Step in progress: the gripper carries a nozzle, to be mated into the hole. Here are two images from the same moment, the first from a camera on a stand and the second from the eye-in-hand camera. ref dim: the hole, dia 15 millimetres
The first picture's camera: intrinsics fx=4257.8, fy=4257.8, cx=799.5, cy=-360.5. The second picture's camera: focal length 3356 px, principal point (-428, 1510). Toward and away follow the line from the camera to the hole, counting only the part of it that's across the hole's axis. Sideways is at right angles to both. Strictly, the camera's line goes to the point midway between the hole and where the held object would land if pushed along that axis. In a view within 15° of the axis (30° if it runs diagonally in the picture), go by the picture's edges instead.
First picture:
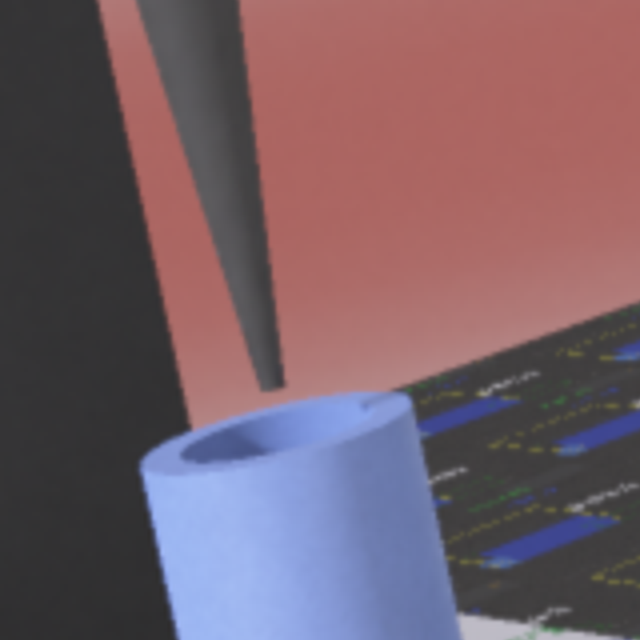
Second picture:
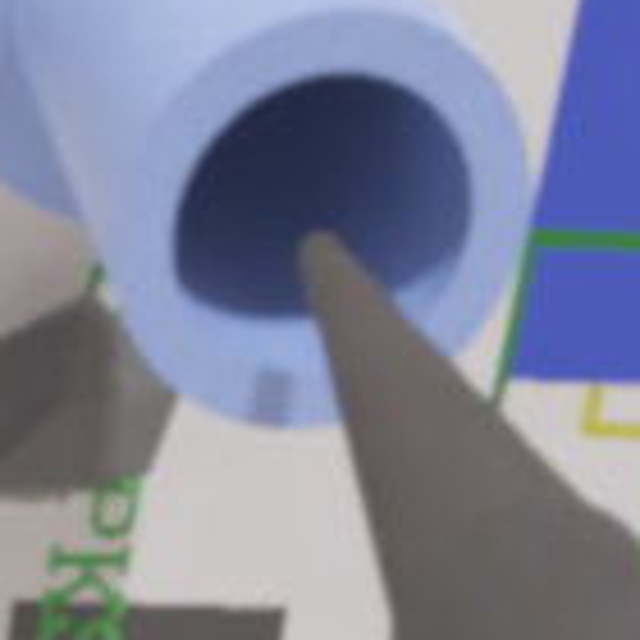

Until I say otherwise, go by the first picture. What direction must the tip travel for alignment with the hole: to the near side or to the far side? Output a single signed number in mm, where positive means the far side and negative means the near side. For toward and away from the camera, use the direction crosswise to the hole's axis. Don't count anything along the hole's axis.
+0.7
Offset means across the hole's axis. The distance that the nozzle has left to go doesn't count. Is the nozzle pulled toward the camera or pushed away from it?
pulled
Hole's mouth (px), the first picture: (276, 432)
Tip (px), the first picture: (273, 388)
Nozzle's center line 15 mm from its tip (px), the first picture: (231, 196)
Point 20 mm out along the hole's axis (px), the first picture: (220, 175)
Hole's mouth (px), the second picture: (321, 227)
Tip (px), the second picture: (318, 251)
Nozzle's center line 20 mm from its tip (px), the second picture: (405, 411)
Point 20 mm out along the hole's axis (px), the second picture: (407, 381)
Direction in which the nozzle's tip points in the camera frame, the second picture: [-0.02, -0.64, 0.77]
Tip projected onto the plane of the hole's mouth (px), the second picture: (305, 227)
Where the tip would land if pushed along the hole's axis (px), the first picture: (282, 432)
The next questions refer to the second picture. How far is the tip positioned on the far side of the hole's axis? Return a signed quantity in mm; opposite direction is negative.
-0.5
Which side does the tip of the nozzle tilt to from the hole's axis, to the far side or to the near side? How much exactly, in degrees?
0 degrees
